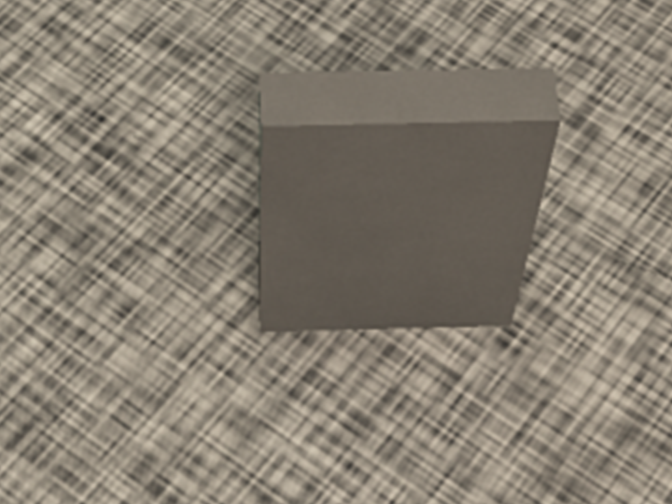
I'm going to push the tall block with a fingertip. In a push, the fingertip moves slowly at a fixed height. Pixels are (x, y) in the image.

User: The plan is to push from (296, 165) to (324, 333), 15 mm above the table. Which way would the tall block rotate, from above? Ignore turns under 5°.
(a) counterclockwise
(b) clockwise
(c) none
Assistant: a
